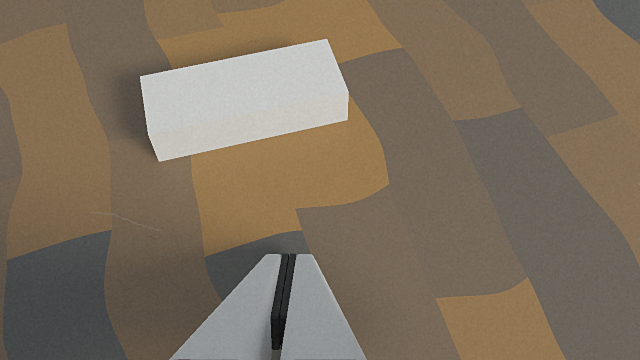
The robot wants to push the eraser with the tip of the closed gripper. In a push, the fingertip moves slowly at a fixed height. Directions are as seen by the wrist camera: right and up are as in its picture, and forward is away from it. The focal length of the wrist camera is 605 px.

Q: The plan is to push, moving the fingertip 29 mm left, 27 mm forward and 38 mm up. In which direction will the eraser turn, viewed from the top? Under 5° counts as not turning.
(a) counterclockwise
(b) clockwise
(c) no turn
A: b

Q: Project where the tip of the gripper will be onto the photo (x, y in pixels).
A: [192, 122]
